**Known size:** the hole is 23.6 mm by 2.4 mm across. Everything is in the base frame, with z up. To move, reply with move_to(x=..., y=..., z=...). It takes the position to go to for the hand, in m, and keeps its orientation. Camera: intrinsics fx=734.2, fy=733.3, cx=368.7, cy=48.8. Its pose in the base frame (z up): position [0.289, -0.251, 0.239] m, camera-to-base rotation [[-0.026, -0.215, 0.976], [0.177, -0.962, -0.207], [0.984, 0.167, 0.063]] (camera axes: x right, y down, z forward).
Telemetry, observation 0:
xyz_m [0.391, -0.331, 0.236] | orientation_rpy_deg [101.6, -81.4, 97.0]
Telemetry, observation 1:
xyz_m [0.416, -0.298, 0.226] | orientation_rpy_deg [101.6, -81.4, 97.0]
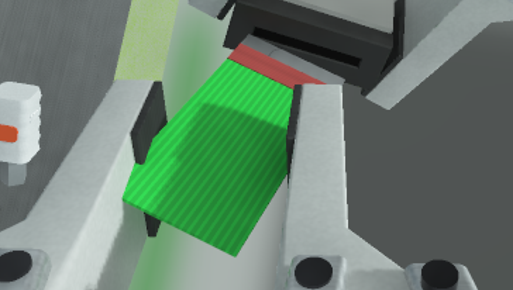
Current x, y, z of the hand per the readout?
[0.416, -0.298, 0.226]
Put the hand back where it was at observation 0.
move_to(x=0.391, y=-0.331, z=0.236)
